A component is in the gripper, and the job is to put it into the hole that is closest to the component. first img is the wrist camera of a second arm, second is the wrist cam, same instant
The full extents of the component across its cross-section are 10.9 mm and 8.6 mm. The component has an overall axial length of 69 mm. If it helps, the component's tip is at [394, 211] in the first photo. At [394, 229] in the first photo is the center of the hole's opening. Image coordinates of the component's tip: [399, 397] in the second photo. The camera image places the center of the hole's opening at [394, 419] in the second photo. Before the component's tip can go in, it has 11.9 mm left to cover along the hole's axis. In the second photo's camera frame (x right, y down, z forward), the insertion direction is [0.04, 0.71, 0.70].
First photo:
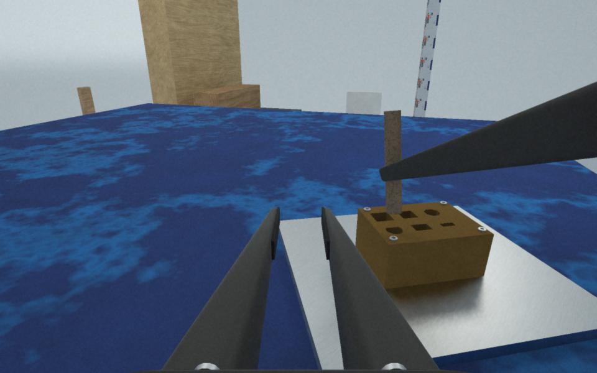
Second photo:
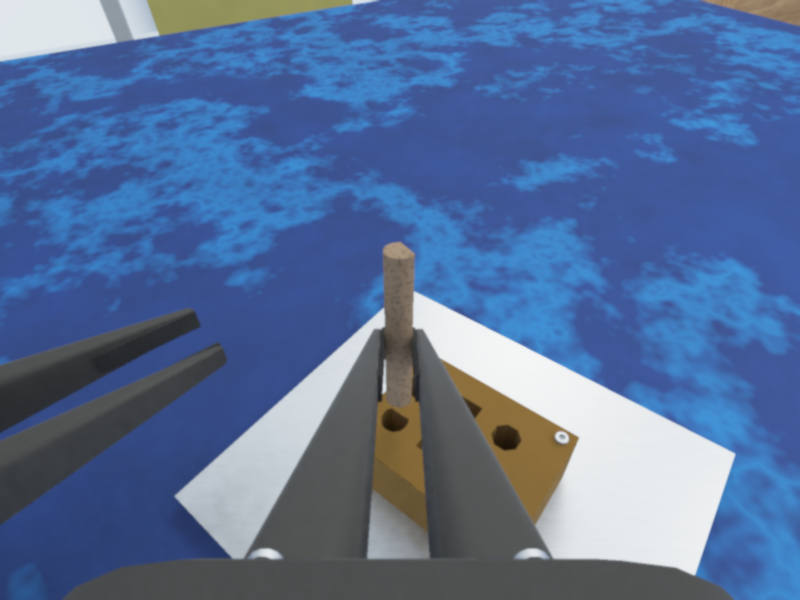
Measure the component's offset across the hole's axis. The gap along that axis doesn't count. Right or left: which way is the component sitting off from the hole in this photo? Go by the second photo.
right
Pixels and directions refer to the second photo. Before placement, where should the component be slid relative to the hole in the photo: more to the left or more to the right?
It should be slid more to the left.
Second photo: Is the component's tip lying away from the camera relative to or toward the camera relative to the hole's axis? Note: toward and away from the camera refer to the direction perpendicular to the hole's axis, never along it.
away
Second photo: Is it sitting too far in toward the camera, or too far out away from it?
Too far out away from it
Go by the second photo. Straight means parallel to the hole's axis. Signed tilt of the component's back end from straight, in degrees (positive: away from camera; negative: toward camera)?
+8°
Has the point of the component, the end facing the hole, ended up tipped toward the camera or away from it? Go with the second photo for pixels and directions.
Toward the camera
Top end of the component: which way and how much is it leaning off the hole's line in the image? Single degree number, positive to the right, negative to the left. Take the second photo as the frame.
3°
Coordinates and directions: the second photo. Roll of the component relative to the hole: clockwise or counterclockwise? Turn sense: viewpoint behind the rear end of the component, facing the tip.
clockwise
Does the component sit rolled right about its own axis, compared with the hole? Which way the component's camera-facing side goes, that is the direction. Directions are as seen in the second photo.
no
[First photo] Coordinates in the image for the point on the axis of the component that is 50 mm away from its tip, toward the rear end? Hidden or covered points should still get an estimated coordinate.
[392, 140]
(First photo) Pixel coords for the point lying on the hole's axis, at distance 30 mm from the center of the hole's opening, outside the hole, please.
[399, 189]
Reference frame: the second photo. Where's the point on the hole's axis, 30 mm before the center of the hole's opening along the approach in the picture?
[390, 376]
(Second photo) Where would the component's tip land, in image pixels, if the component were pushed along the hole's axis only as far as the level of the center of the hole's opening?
[400, 413]
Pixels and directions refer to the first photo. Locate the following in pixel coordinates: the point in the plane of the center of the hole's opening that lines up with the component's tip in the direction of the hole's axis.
[392, 227]
